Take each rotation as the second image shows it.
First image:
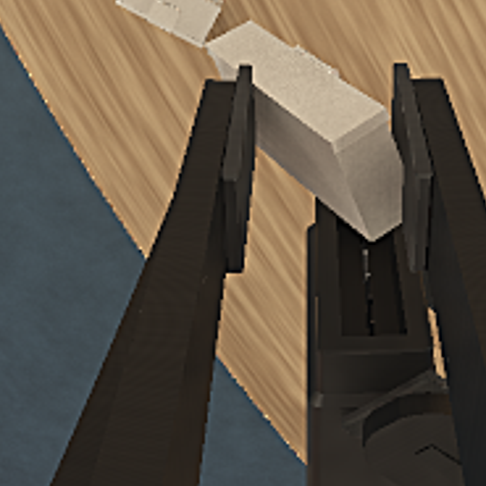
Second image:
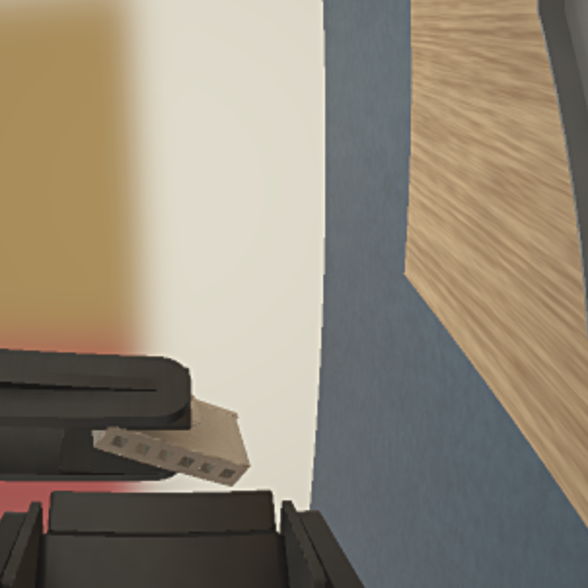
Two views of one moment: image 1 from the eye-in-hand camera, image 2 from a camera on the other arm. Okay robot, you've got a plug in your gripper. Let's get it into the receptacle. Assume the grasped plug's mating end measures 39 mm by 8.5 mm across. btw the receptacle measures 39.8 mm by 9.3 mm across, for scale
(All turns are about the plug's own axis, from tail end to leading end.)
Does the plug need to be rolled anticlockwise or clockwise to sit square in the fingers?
Anticlockwise

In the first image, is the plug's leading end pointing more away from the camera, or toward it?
Away

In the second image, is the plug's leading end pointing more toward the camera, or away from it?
Toward
